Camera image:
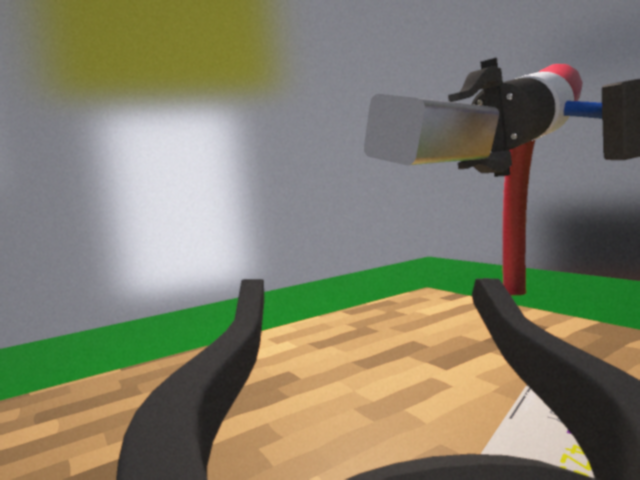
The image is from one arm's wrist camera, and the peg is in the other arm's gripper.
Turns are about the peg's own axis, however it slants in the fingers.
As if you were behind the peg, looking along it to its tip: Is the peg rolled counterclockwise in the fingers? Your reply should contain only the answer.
yes

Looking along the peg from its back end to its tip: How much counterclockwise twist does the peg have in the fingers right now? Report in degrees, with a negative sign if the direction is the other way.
16.8
